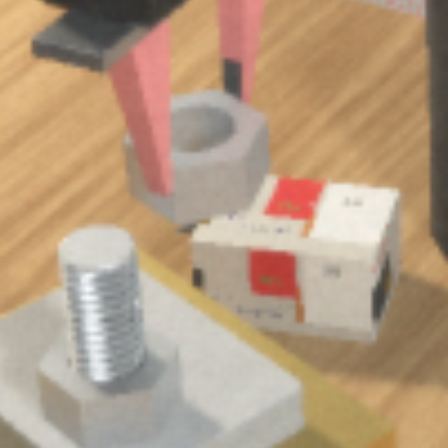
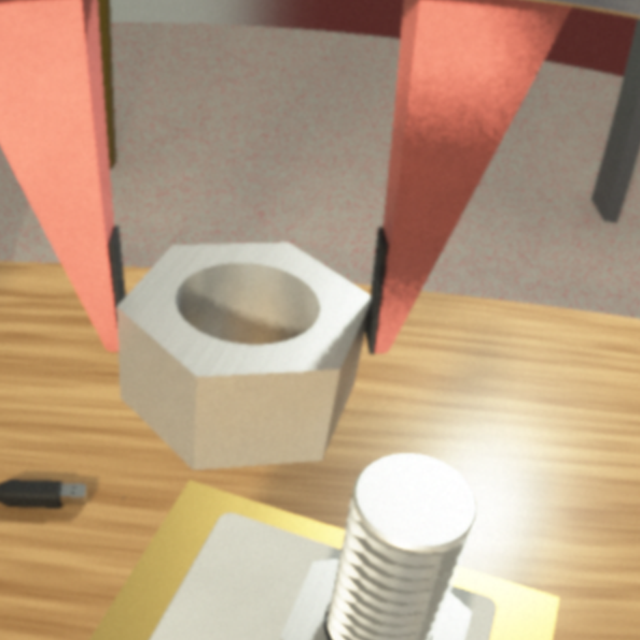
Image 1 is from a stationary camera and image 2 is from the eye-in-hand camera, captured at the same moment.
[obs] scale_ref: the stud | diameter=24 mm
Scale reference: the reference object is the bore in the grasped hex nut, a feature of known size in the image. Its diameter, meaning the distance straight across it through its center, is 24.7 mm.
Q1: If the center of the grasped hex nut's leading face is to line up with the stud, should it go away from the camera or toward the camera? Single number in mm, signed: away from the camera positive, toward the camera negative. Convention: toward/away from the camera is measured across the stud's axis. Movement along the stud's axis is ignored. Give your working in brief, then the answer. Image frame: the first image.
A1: The first image: bottom at (200, 182), stud at (97, 246)
The second image: bottom at (240, 391), stud at (416, 497)
Let g be the gap along the axis, d the offset away from the first image's camera, and s the offset to the right in the first image
s ≈ 32.7 mm
In the first image it looks 15.9 mm out along the axis: 0.82 g + 0.58 d - 0.02 s = 15.9
In the second image it looks 9.9 mm out along the axis: 0.69 g - 0.58 d + 0.43 s = 9.9
Solving: g = 8.2 mm, d = 16.9 mm
Answer: -16.9
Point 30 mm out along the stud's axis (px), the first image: (88, 163)
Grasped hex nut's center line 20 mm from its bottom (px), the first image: (195, 129)
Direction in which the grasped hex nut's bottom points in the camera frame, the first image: [0.03, 0.83, 0.56]
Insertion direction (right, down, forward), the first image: [0.01, 0.85, 0.53]
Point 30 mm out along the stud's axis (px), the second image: (451, 367)
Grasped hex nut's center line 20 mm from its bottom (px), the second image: (248, 302)
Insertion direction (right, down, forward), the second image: [-0.04, 0.71, 0.70]
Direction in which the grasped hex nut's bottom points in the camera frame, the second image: [-0.08, 0.71, 0.70]
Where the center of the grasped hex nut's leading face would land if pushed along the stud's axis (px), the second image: (238, 423)
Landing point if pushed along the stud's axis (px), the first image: (201, 204)
